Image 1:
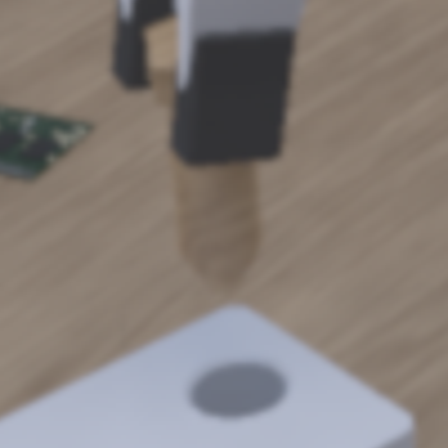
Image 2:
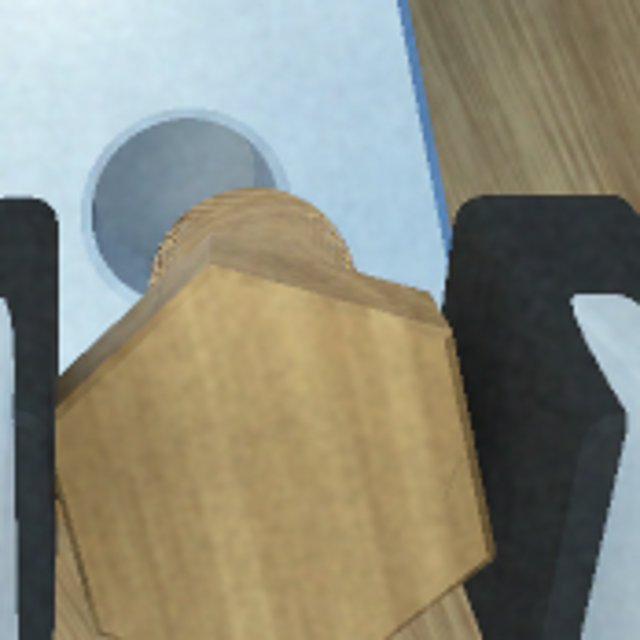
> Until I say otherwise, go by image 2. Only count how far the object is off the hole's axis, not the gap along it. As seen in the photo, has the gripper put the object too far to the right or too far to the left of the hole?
It has put it too far to the right.
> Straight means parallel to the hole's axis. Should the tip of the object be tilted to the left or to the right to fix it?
The tip should be tilted to the left.
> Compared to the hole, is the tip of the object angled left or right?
Right.
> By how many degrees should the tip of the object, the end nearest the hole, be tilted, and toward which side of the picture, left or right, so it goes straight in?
5.4° to the left
